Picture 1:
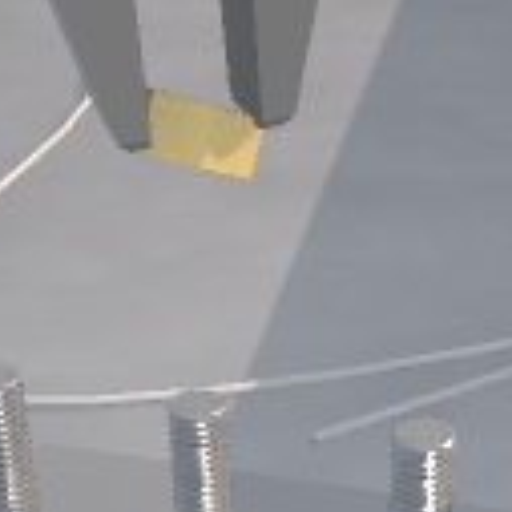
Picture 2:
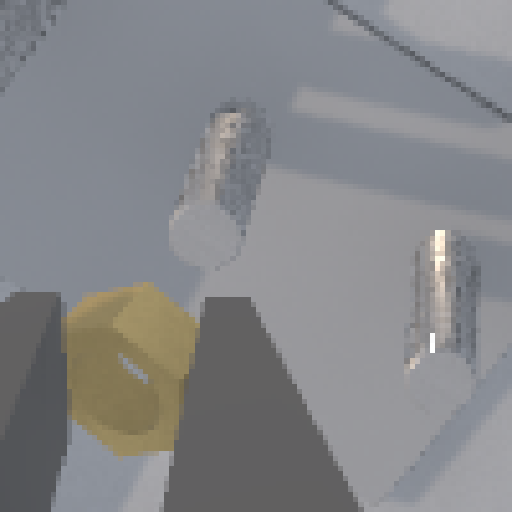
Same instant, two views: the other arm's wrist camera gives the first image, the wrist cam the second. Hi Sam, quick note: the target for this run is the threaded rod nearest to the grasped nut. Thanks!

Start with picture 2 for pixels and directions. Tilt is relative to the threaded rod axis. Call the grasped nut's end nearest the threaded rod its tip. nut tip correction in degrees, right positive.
-16
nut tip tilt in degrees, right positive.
16
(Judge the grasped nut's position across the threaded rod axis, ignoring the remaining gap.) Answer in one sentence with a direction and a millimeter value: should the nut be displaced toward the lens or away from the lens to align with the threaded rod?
It should be displaced 4 mm away from the lens.
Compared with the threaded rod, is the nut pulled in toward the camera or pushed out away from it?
Pulled in
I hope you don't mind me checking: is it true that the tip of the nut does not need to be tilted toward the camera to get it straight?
Yes
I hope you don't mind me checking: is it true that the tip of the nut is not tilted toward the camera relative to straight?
No
